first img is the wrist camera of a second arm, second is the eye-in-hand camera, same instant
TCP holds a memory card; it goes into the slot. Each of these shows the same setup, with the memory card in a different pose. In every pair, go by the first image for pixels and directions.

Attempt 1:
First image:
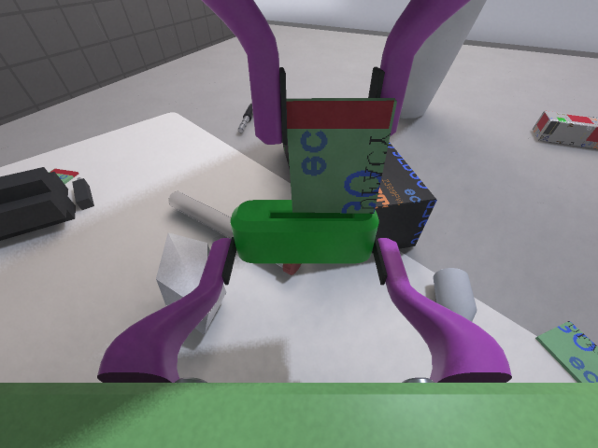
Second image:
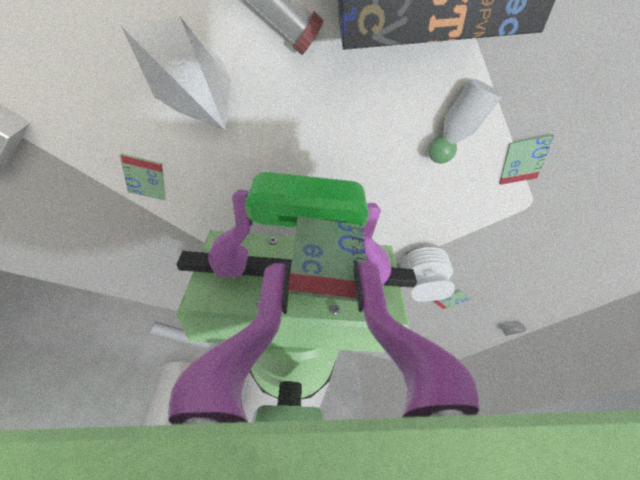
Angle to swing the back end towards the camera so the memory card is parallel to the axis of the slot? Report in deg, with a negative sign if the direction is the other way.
-2
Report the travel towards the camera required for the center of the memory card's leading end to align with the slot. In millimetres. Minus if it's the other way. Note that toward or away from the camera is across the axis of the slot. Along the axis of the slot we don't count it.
+1.5
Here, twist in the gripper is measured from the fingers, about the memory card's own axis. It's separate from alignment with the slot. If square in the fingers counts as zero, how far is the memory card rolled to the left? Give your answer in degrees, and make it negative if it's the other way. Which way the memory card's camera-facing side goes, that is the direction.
+10
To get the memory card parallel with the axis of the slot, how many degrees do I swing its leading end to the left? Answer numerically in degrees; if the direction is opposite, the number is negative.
+1
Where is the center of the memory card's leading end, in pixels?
[332, 211]

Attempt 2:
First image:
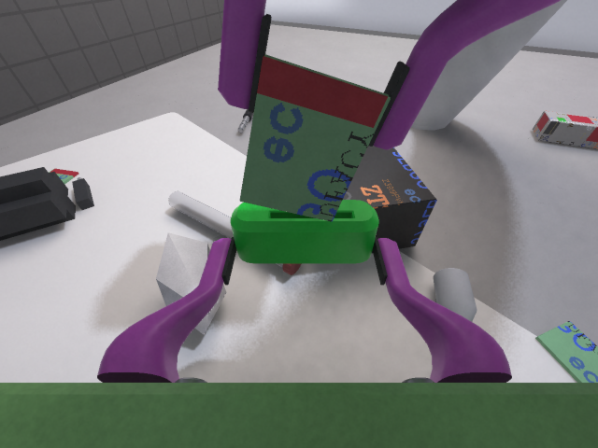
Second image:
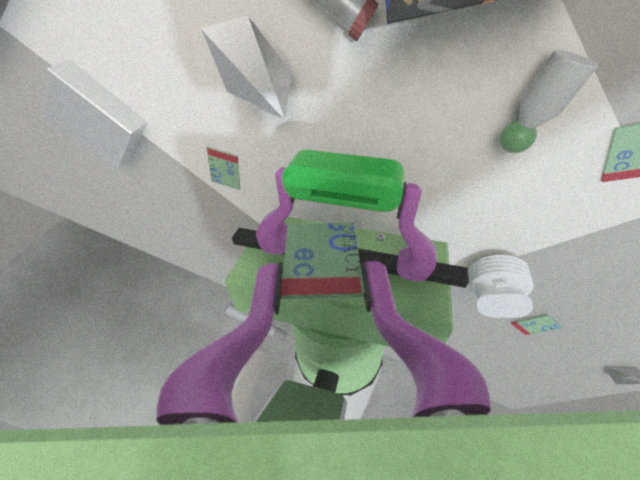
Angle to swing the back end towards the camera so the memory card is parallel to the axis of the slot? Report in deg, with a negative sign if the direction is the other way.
0
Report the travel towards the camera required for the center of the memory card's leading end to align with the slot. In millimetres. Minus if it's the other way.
-7.8
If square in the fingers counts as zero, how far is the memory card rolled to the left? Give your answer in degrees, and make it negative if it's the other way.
0
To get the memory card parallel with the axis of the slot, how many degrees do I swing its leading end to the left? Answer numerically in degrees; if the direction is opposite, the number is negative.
-16
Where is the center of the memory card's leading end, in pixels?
[287, 209]

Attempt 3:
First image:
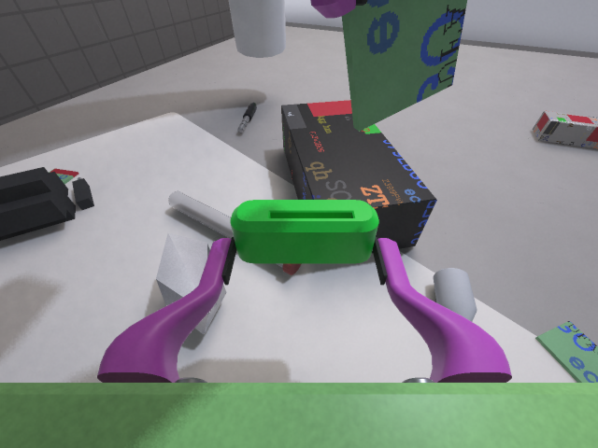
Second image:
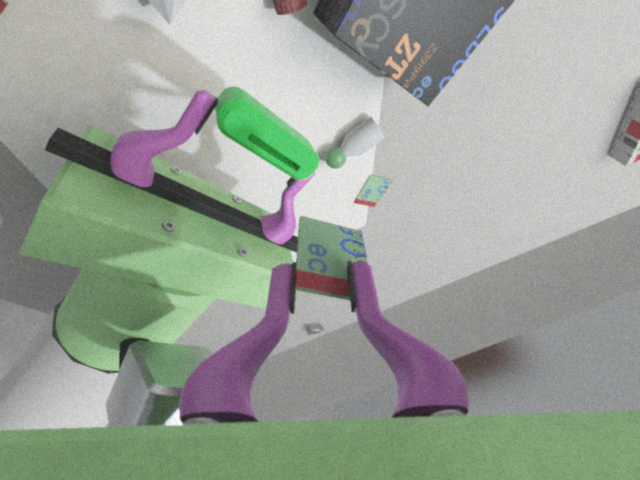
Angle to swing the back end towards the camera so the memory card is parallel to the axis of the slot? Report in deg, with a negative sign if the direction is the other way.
-11
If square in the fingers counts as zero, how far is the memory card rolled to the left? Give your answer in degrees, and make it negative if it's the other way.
+19
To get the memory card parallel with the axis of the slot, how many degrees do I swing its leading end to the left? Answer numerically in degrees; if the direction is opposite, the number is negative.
+12
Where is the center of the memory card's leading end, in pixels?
[403, 106]

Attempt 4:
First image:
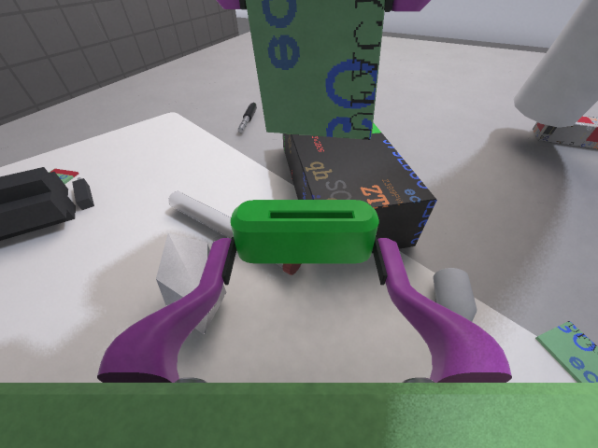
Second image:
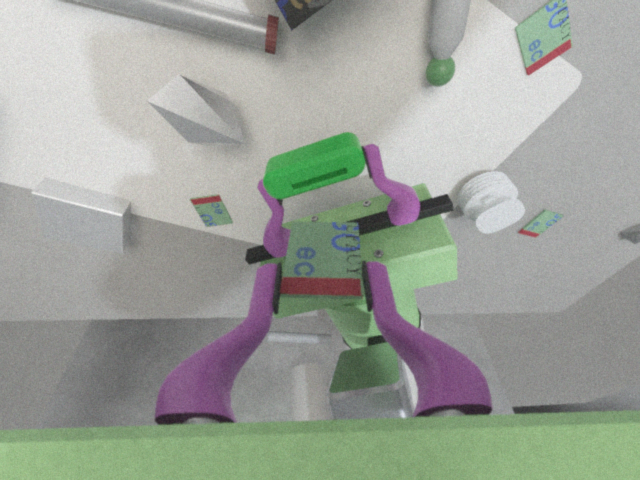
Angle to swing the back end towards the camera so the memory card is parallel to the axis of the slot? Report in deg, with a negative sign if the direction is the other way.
0
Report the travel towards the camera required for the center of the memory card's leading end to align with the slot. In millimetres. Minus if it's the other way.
-3.1
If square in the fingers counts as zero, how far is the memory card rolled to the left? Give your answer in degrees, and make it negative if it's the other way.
0
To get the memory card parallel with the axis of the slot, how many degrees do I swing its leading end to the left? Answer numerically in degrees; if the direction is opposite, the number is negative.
+4
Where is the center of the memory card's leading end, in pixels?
[316, 134]

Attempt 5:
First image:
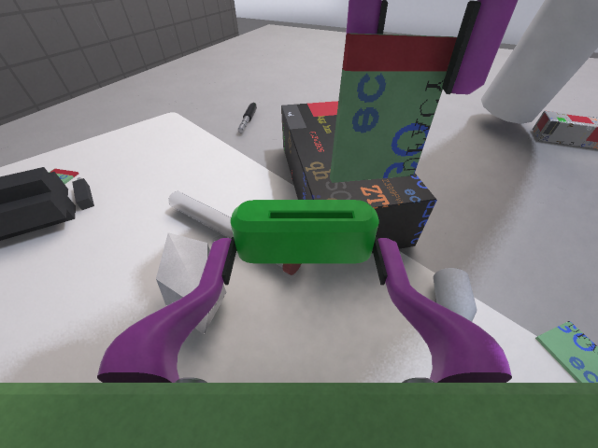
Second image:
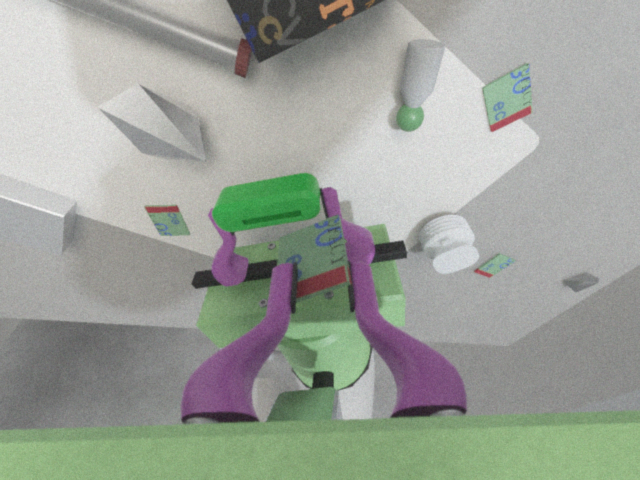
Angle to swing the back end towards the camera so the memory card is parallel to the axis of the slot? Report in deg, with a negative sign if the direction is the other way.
+3
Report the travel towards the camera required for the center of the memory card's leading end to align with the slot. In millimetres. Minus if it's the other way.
+4.2
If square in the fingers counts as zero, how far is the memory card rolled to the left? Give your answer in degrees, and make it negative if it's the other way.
-24
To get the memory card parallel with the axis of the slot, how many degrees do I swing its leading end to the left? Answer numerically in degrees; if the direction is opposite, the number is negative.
-2
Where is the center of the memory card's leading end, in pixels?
[372, 177]

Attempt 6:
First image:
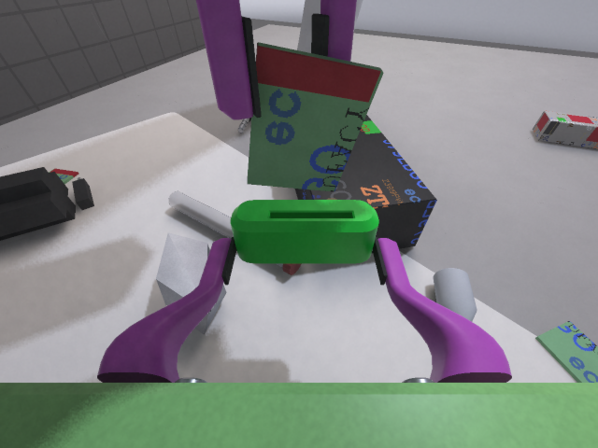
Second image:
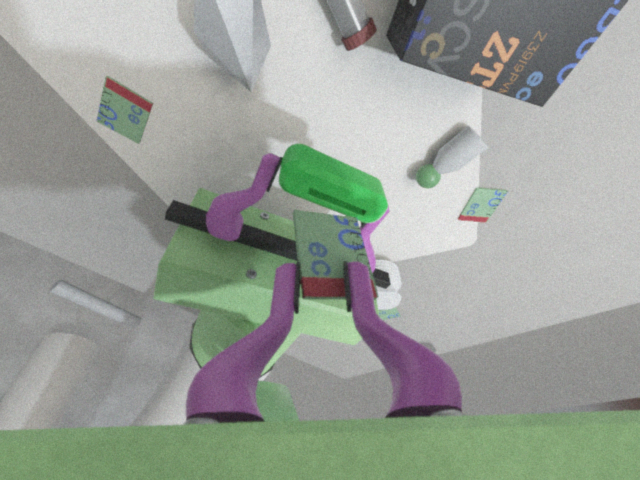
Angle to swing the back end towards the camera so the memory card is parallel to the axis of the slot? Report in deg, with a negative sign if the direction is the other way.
-8
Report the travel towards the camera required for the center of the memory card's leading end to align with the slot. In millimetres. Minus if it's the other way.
-0.2
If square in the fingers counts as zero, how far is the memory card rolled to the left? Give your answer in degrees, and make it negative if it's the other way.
+21
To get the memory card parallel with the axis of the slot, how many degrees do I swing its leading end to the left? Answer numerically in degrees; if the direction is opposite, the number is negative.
-12
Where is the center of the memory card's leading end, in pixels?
[292, 186]
